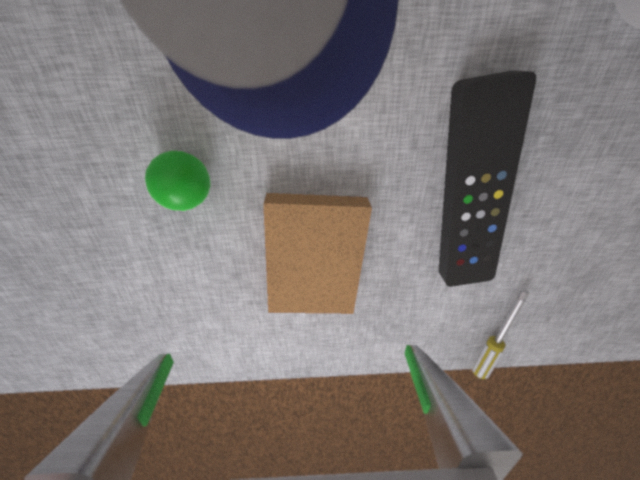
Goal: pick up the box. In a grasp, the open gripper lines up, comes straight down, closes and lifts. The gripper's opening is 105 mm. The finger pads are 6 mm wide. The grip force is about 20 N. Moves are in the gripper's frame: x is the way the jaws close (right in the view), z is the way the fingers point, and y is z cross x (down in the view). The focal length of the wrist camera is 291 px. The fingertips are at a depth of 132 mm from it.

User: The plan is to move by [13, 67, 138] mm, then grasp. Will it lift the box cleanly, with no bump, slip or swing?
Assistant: Yes

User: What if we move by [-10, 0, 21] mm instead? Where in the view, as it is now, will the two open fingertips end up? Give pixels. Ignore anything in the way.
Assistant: [169, 321] and [374, 315]

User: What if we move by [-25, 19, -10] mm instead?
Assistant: [118, 407] and [351, 397]

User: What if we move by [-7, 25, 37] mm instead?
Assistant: [196, 329] and [370, 323]

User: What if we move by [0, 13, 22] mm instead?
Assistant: [194, 337] and [388, 330]

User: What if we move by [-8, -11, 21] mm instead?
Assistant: [166, 305] and [379, 299]

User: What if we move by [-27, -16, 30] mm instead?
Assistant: [133, 287] and [341, 281]

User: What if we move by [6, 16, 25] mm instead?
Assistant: [208, 335] and [397, 328]
